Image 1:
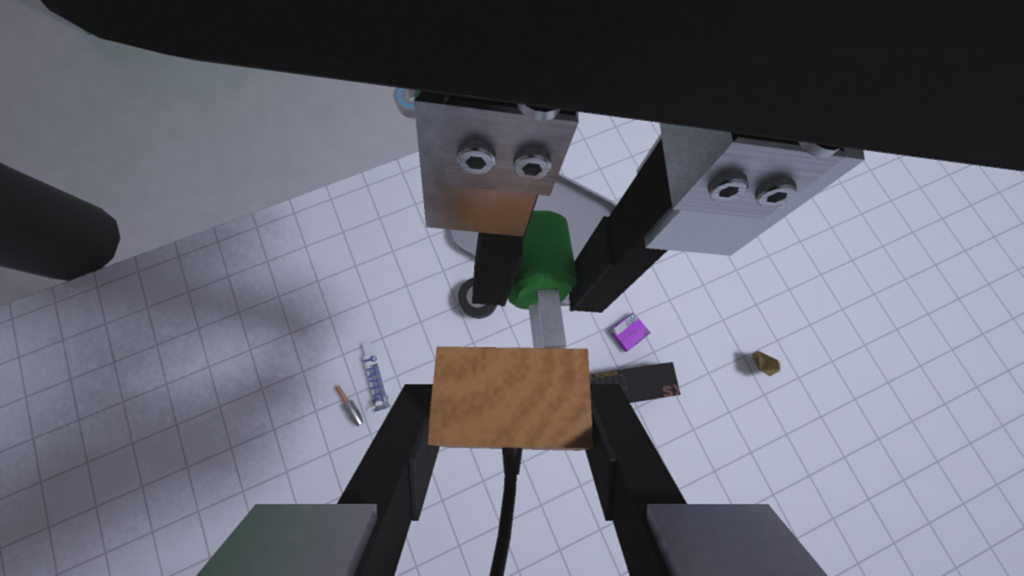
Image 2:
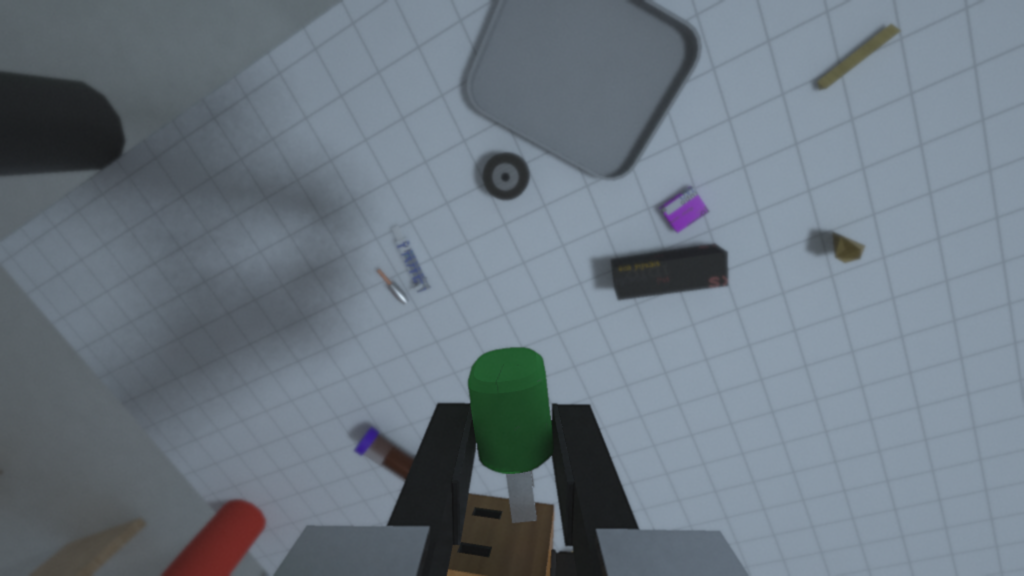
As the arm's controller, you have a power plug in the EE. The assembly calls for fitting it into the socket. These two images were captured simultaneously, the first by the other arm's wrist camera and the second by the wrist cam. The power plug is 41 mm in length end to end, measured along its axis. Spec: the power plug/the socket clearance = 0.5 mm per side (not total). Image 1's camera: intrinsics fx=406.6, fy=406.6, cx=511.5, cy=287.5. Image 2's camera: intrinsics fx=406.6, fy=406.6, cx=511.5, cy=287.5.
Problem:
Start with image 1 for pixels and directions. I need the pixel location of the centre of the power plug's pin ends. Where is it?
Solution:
[549, 353]
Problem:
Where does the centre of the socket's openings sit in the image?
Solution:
[514, 359]
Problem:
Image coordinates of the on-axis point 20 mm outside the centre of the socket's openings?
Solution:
[515, 291]
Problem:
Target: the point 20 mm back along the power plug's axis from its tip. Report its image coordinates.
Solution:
[541, 289]
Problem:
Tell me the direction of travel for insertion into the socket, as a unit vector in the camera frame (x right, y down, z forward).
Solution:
[-0.02, 0.92, -0.39]
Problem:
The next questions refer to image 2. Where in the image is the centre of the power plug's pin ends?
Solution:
[524, 503]
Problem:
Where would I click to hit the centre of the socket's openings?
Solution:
[481, 530]
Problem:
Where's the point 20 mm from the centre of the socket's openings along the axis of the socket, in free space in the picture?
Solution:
[480, 461]
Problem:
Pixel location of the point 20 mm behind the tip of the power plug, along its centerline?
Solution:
[515, 437]
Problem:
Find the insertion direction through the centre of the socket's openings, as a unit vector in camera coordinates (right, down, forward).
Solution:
[-0.01, 0.98, 0.18]
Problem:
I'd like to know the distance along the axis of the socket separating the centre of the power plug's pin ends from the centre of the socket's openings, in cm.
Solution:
0.38
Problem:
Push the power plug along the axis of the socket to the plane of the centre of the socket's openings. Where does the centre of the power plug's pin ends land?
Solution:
[523, 515]
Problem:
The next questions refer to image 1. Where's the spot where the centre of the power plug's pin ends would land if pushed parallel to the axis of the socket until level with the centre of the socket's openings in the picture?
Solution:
[550, 366]
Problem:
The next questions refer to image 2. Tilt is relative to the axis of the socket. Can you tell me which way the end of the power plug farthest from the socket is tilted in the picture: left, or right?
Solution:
Left
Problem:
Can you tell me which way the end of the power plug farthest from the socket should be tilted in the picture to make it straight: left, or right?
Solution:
Right
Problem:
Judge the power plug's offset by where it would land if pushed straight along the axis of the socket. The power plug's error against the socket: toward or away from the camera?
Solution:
Away
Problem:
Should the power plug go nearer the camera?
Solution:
Yes
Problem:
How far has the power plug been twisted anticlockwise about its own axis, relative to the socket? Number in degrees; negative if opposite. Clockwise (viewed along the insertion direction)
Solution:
+10
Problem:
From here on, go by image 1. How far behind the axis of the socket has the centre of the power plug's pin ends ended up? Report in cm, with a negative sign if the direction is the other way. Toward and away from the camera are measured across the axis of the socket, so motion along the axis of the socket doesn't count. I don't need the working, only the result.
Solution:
+0.76
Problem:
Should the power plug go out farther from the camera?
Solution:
No
